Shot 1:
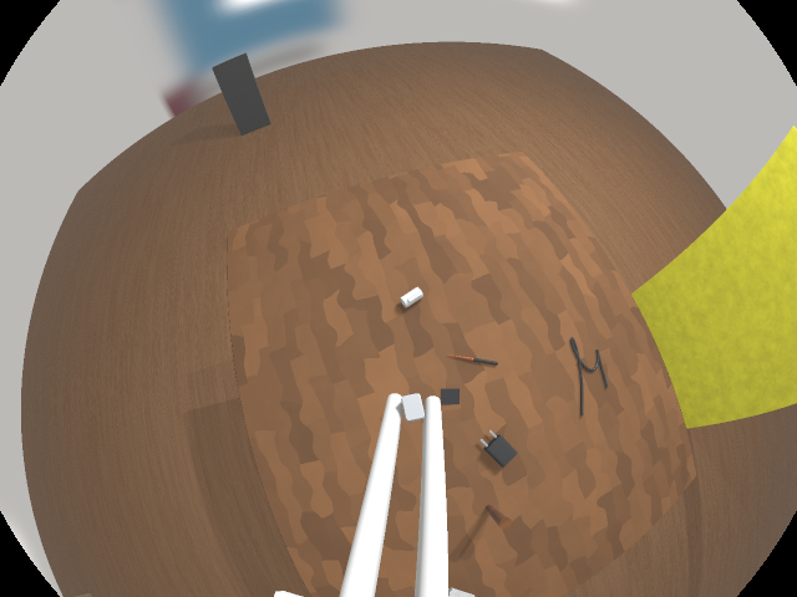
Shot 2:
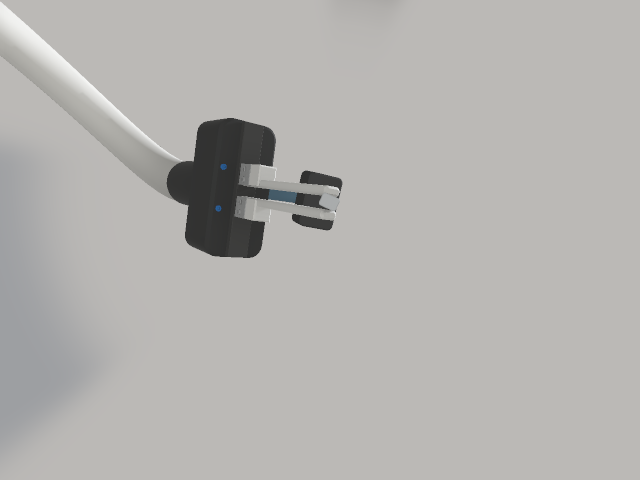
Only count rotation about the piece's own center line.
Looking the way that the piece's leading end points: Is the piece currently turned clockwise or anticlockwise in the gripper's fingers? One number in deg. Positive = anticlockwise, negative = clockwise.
16
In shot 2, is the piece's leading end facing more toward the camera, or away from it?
toward
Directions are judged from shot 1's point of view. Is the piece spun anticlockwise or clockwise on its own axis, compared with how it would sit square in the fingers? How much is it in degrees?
anticlockwise, 16°
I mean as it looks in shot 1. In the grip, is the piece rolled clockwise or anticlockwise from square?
anticlockwise
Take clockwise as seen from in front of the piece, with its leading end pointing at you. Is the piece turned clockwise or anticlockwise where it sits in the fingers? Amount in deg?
clockwise, 16°
